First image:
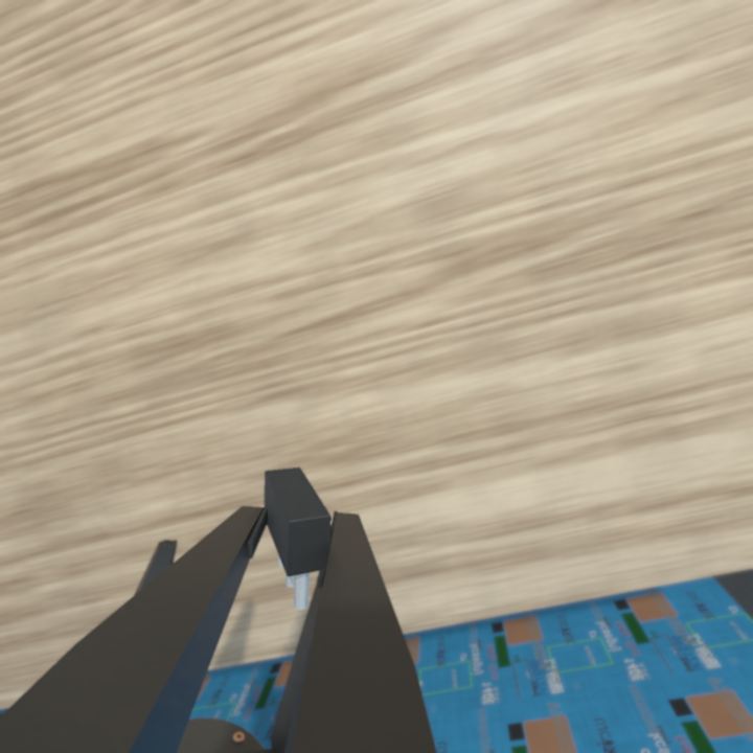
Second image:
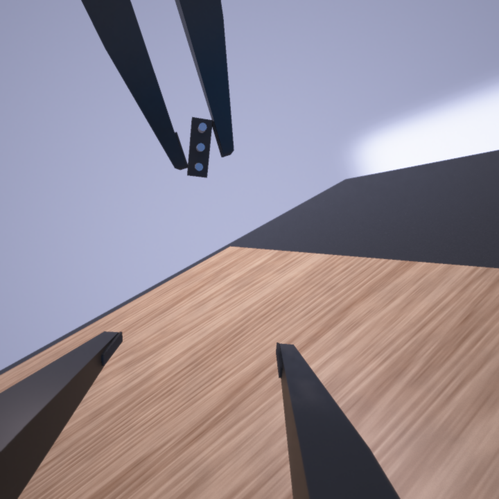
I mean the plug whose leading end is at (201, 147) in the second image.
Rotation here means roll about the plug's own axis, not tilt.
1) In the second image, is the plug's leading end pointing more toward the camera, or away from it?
Toward
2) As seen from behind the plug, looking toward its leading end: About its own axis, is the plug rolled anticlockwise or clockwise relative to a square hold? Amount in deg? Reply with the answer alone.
Anticlockwise, 24°
